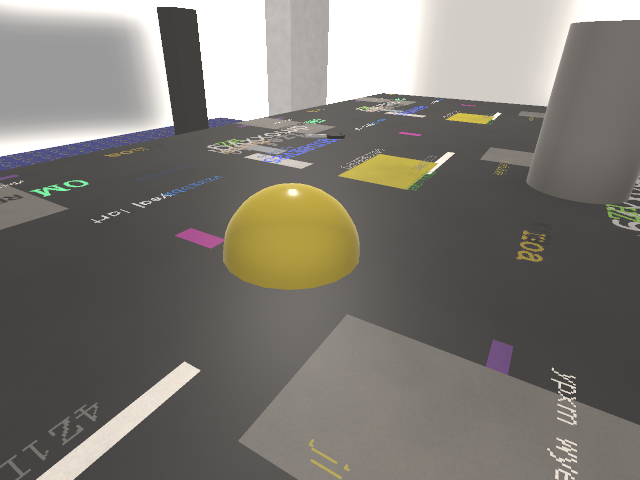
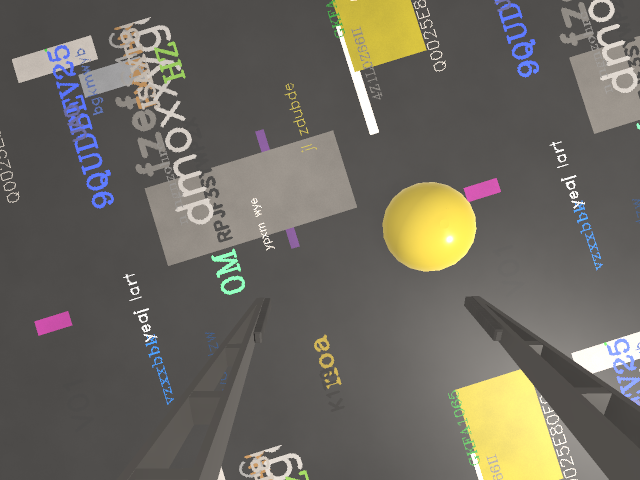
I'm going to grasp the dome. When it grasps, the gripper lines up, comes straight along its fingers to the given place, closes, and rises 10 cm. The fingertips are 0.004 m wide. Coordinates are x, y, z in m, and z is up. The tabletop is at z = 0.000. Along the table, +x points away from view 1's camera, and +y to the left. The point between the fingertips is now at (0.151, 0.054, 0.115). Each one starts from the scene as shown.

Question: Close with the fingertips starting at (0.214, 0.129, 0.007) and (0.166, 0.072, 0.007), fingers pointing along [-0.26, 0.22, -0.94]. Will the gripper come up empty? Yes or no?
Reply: Yes

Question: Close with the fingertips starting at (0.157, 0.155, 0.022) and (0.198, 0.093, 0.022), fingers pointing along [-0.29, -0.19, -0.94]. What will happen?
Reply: It slips out of the fingers as they lift.

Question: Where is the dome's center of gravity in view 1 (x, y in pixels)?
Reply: (292, 228)

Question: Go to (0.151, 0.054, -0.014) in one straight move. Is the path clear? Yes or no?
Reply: No

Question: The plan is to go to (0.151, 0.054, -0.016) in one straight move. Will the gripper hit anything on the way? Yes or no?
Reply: Yes

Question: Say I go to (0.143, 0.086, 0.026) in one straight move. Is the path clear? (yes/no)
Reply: no
